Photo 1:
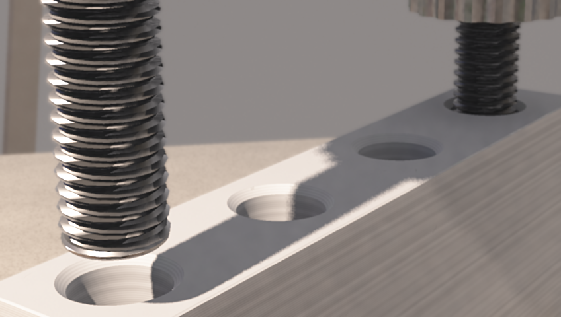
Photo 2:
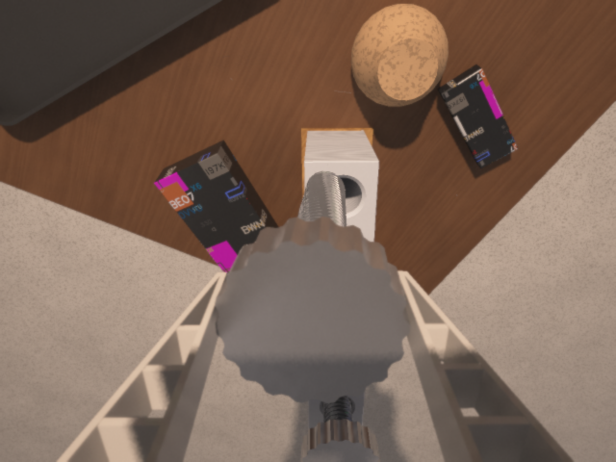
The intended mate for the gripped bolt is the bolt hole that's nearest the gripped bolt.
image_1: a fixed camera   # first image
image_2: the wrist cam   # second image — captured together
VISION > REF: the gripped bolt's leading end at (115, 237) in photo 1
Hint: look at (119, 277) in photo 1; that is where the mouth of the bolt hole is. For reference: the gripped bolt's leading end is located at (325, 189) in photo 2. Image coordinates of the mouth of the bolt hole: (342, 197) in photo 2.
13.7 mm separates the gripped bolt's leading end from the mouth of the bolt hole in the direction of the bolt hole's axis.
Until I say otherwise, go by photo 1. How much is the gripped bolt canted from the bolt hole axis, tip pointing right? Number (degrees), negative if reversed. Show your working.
Tip at (115, 237)
30 mm back along its center line: (105, 76)
If it were straight, that would be at (104, 73)
The difference has a component of 1.3 px right
At about 6.0 px/mm, that's 1.3 / 6.0 = 0.2 mm
Its rear end leans asin(0.2 / 30) = 0° that way
=> 0

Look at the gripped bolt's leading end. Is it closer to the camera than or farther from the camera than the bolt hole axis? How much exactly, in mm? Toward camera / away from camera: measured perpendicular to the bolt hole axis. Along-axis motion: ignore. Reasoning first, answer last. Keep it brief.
Photo 1: tip at (115, 237), bolt hole at (119, 277)
Photo 2: tip at (325, 189), bolt hole at (342, 197)
Let g be the gap along the axis, d the offset away from photo 1's camera, and s the offset to the right in photo 1
s ≈ -0.2 mm
In photo 1 it looks 7.1 mm out along the axis: 0.91 g + 0.41 d = 7.1
In photo 2 it looks -8.0 mm across the axis (right is positive): 0.61 d - 0.79 s = -8.0
Solving: g = 13.8 mm, d = -13.4 mm
=> 13.4 mm closer

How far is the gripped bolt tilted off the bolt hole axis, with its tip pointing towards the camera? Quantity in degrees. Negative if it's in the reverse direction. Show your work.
If it were straight, the gripped bolt would be seen about 68° from end-on
It's seen about 65° from end-on
Its rear end leans 68 - 65 = 3° closer to the camera, so its tip points farther from the camera
=> -3
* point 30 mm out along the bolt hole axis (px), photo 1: (109, 129)
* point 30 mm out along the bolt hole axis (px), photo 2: (346, 219)
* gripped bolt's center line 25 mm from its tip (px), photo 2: (323, 206)
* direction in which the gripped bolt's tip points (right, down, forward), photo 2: [0.07, -0.39, 0.92]
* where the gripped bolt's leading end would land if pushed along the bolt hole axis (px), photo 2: (324, 181)
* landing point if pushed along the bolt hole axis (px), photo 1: (120, 307)

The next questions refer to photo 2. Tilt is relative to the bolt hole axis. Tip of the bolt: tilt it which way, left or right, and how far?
3° to the left

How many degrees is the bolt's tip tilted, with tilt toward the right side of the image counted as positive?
3°
